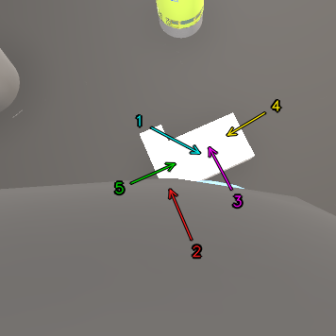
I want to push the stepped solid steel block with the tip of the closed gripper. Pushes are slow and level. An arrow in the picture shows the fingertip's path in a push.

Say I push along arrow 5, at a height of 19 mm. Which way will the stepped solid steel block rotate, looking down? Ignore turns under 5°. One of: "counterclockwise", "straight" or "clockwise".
straight
